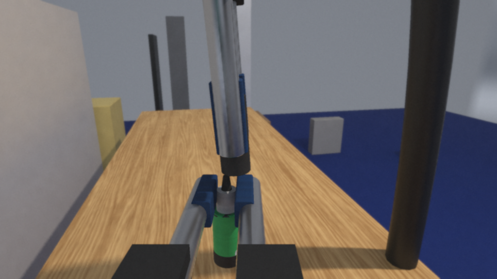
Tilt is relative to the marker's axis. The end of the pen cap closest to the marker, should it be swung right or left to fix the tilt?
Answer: It should be swung left.

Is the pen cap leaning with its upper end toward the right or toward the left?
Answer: Its upper end is leaning toward the left.

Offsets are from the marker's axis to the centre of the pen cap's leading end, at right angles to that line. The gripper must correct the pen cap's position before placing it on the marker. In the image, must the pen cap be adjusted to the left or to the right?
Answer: To the left

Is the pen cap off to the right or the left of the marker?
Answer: It's off to the right.

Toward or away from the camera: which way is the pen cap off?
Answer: Toward the camera

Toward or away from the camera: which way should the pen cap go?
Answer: Away from the camera
